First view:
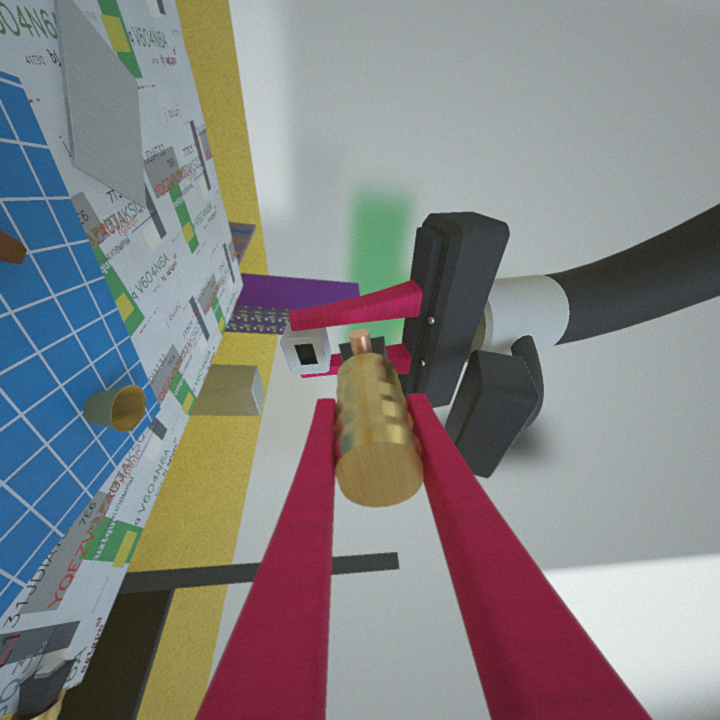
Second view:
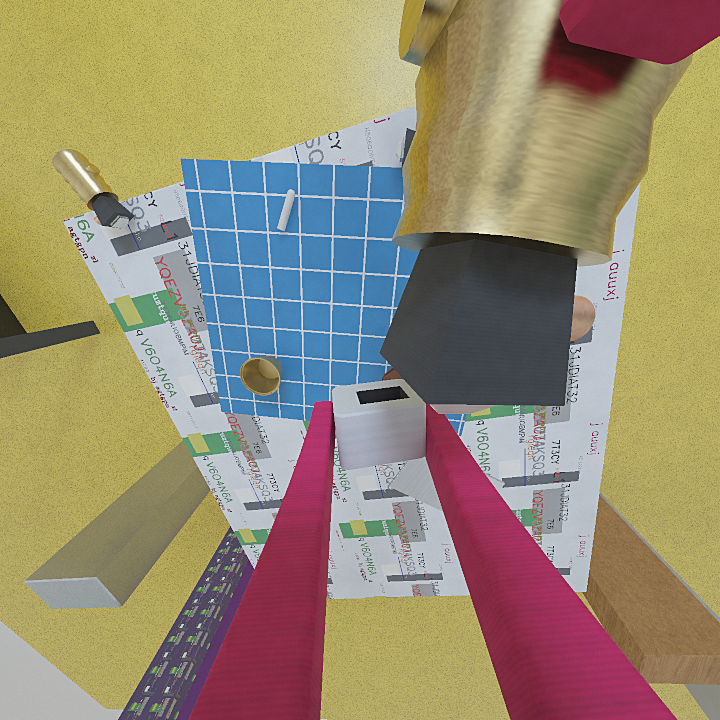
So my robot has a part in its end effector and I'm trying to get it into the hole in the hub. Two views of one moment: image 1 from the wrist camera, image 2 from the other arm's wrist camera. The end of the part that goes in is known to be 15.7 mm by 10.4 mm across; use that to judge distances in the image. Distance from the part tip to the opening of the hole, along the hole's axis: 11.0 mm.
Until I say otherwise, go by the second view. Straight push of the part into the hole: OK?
No. Swing the part's rear end 12 deg left, pivoting on its tip. Roll it 4 deg clockwise, as seen from its rear end. Shift the part 16.2 mm left and 31.8 mm to the far side. Then slide it straight in.

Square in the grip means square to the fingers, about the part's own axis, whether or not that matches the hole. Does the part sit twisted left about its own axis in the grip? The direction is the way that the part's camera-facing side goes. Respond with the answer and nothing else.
No
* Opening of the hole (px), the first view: [306, 354]
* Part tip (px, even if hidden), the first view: [364, 354]
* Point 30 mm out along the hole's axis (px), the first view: [297, 392]
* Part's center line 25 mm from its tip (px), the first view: [367, 380]
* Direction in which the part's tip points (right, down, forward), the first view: [-0.05, -0.50, 0.87]
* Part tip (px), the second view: [448, 408]
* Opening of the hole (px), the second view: [381, 394]
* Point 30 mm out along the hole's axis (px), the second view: [376, 304]
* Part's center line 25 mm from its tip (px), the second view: [482, 276]
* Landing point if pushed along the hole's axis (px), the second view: [447, 455]
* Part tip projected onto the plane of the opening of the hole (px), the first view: [364, 341]

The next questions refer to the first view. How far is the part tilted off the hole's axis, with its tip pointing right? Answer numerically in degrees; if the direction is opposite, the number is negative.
-1

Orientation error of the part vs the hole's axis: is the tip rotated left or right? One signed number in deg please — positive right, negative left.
-1
